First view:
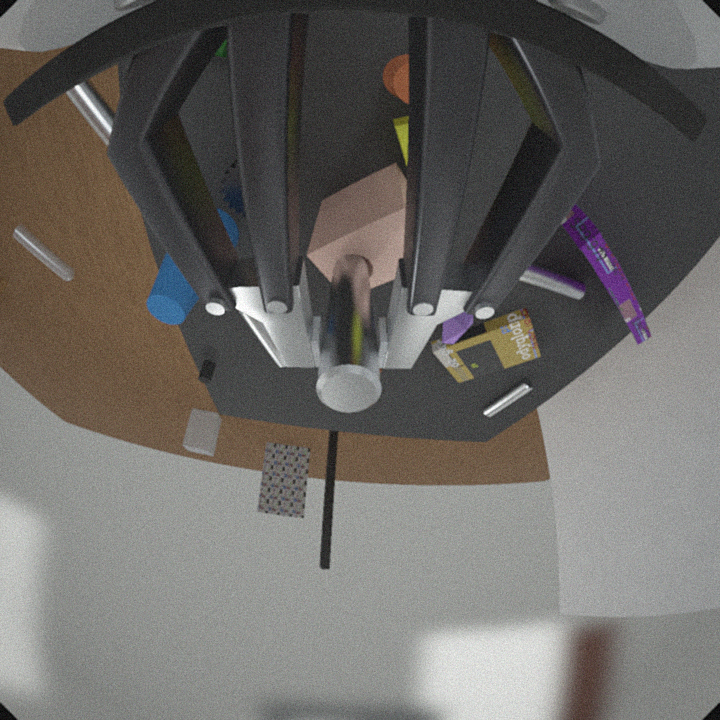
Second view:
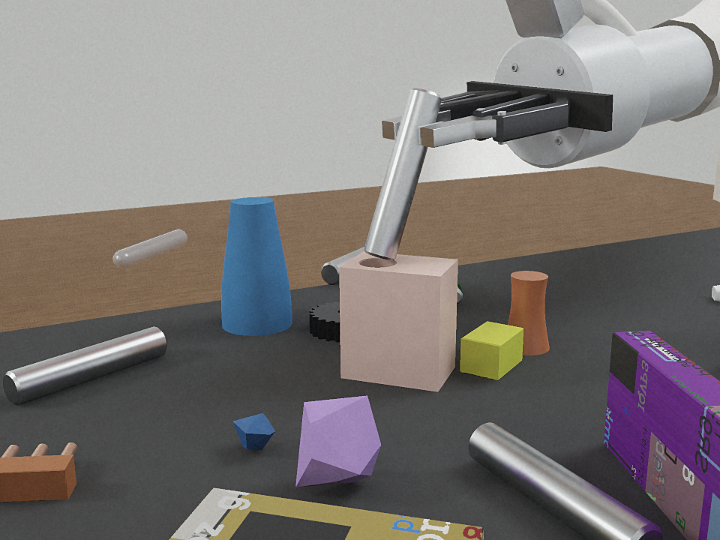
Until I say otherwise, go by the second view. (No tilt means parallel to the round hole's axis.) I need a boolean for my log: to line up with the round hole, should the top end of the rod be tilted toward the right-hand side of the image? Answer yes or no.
no
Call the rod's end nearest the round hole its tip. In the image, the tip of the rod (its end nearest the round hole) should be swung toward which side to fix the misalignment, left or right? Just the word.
right
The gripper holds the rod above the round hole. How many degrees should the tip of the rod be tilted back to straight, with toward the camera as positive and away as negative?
-10°
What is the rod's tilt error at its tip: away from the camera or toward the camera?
The tip is off by 10° toward the camera.
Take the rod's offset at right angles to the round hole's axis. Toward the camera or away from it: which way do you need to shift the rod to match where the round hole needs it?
Toward
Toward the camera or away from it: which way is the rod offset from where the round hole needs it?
Away
